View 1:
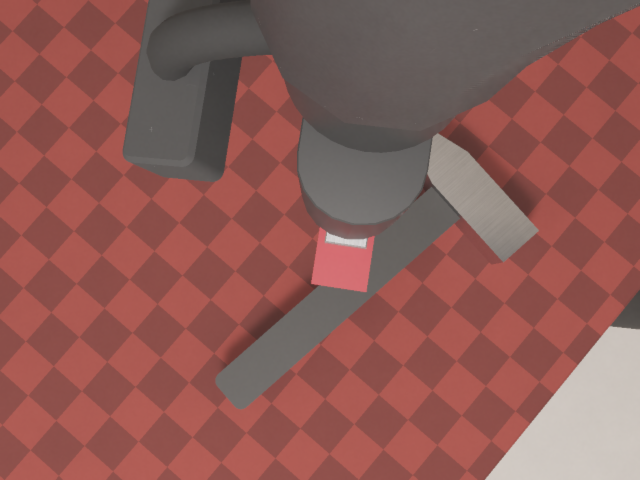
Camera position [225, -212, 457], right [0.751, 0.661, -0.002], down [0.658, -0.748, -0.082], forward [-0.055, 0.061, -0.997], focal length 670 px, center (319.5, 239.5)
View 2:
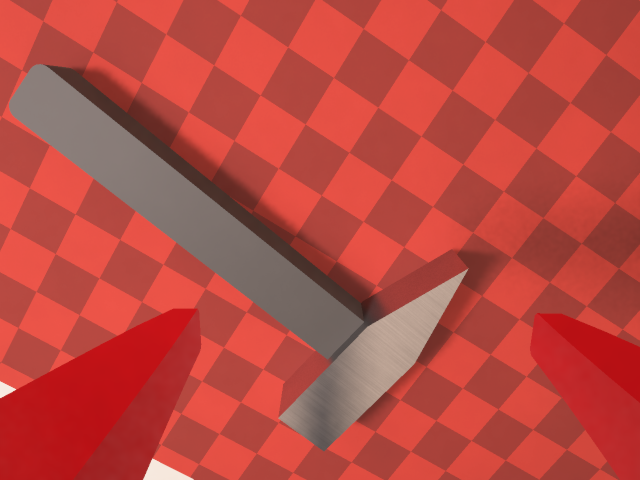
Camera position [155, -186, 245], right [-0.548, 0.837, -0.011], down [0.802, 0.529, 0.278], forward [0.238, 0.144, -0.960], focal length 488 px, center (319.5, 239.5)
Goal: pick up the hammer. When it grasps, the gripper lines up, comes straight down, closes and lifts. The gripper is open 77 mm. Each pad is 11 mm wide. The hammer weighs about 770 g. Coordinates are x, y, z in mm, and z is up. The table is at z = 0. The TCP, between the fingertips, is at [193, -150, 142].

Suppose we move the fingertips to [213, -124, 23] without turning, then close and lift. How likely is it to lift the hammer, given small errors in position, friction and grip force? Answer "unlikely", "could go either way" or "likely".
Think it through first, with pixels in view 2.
Open fingertips: [286, 276] and [446, 278]
Their height above the table: 23 mm
Way in: a finger hits the hammer at [450, 278].
Answer: unlikely

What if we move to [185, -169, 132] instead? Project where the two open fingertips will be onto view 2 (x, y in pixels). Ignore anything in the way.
[157, 247] and [475, 251]

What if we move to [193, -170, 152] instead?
[101, 301] and [475, 306]

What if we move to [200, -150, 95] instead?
[223, 282] and [458, 285]

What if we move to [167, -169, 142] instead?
[181, 190] and [541, 194]
